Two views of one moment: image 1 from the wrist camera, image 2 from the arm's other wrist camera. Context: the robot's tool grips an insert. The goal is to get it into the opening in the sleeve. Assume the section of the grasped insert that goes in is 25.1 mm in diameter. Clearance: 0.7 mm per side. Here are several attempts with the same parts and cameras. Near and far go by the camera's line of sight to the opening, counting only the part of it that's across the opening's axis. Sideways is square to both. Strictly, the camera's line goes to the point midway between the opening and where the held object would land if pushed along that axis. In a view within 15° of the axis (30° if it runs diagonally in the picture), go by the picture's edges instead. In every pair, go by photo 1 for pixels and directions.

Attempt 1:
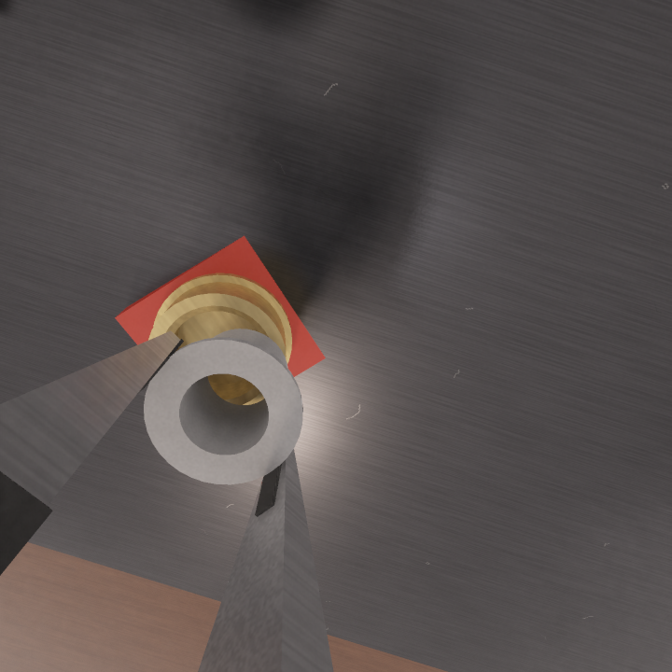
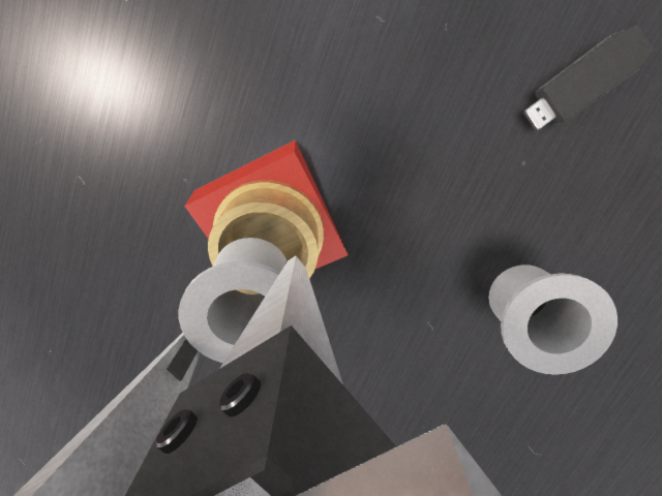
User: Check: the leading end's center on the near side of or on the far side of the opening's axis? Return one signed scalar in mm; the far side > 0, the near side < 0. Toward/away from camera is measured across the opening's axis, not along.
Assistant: 1.6

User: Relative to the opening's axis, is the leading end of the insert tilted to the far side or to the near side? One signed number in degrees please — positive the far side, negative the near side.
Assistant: 3

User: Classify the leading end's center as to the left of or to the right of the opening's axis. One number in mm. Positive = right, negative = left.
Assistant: 7.3

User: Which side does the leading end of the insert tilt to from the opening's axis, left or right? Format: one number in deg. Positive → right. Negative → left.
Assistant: 5
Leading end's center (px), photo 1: [242, 373]

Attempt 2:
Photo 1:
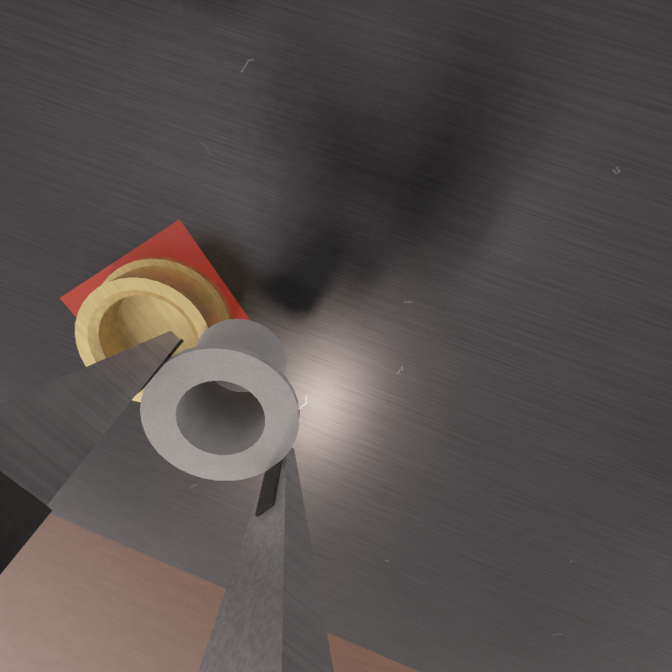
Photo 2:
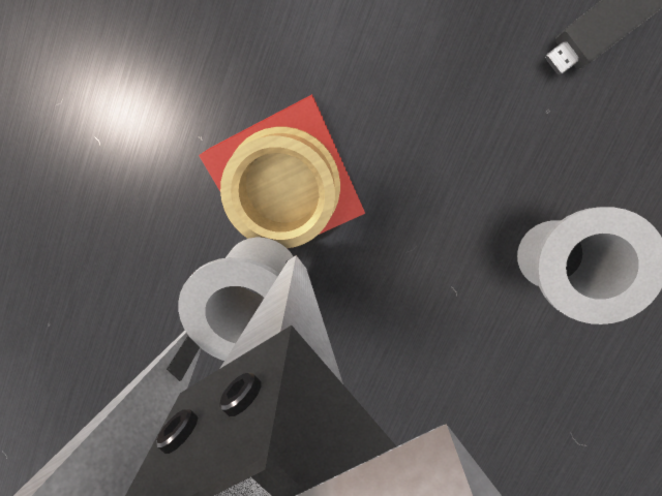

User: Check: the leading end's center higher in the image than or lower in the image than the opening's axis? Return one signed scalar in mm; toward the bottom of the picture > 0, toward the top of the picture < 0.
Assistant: 4.2

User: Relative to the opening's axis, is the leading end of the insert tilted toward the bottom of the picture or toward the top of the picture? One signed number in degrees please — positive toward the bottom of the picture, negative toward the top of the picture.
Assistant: -2

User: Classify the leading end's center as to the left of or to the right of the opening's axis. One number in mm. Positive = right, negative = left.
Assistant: 26.4

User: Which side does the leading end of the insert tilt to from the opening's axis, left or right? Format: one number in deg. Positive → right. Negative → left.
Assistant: -2
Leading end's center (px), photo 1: [240, 361]

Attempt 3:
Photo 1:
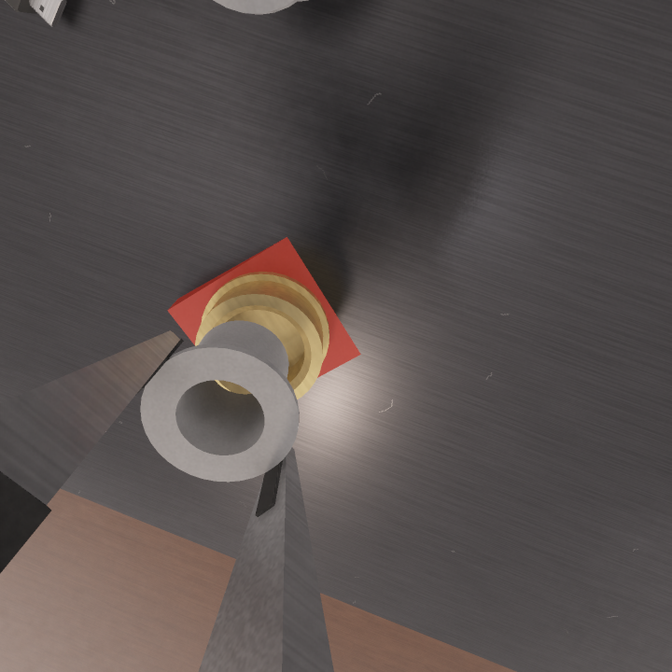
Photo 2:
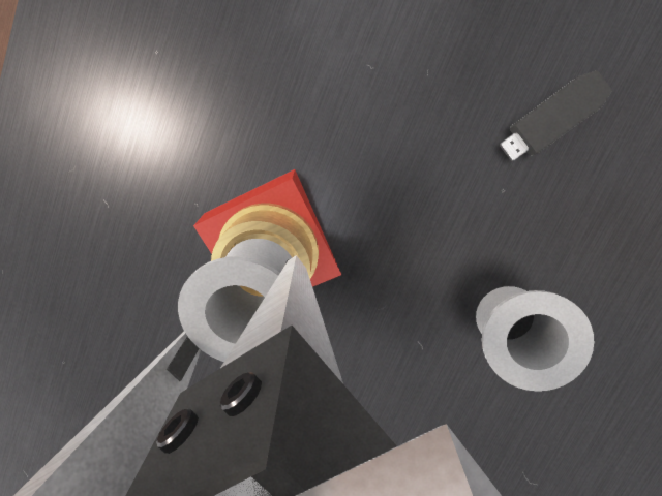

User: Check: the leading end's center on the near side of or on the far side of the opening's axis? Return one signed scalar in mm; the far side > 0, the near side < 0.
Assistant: -0.3

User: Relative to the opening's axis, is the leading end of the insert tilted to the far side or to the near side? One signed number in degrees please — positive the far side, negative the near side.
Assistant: 0

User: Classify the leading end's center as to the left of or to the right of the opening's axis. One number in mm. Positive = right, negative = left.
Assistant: -3.5

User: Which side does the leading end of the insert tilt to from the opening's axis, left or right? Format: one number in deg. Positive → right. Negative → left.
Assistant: 0
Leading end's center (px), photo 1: [242, 363]
